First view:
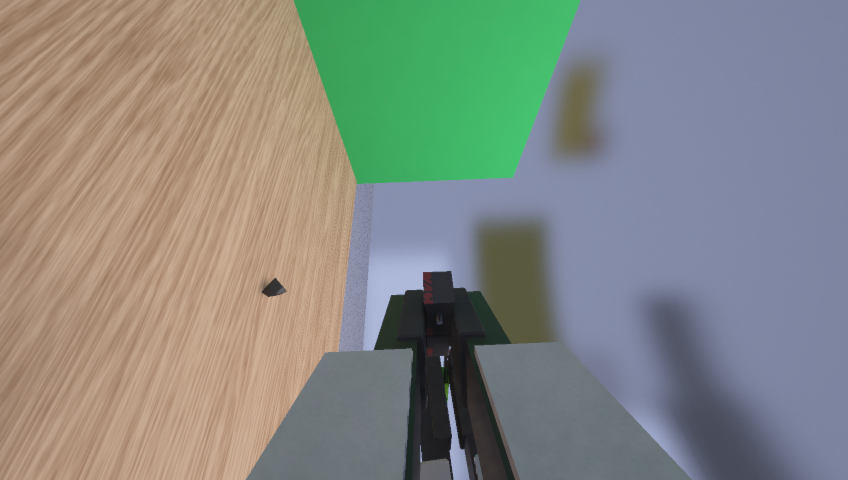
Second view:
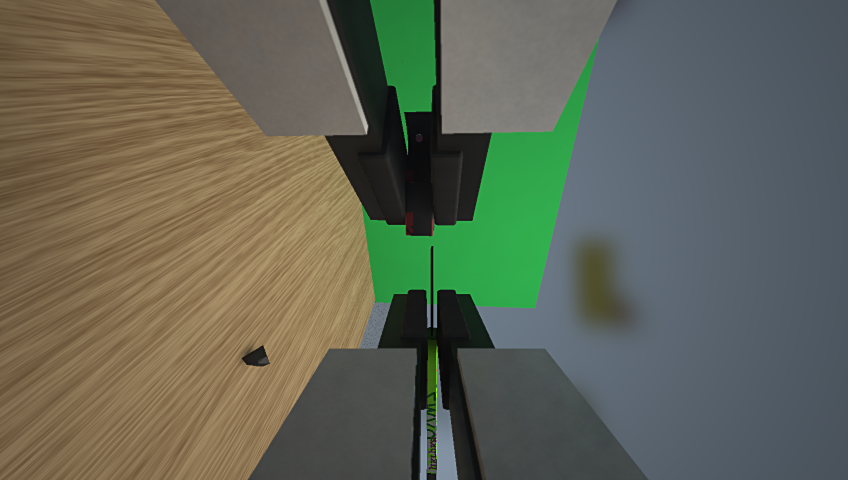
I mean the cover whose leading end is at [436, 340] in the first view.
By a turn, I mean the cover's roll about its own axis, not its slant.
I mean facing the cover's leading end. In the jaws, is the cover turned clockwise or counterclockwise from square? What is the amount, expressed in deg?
0°
